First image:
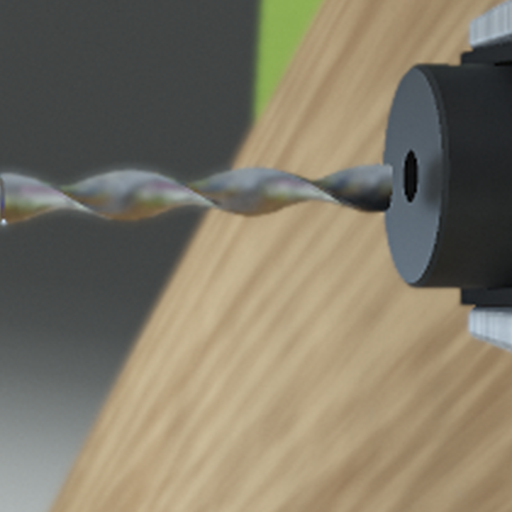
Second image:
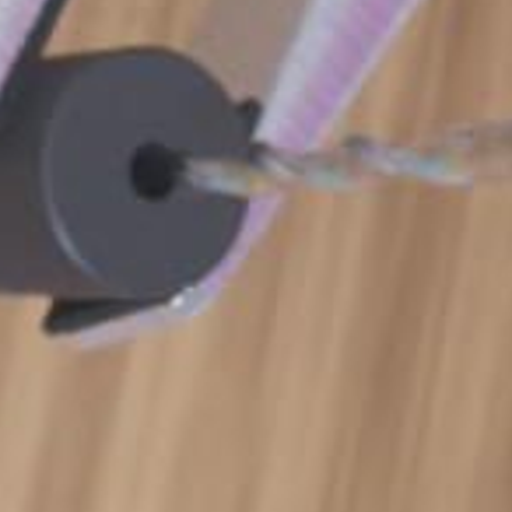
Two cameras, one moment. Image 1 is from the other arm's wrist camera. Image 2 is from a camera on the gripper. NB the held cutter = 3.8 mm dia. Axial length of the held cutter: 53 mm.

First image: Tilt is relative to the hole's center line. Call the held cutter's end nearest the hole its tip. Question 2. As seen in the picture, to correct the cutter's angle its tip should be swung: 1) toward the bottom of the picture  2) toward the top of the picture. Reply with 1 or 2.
1

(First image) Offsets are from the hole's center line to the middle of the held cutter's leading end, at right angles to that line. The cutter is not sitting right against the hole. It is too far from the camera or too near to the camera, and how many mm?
Too near to the camera, by 0.7 mm.

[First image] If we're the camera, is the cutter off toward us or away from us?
toward us

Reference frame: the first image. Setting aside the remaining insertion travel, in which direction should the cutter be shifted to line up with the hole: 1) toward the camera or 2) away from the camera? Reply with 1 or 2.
2

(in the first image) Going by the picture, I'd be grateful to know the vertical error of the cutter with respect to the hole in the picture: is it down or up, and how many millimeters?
Down, 0.9 mm

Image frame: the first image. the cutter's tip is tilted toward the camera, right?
no

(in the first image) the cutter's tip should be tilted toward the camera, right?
yes
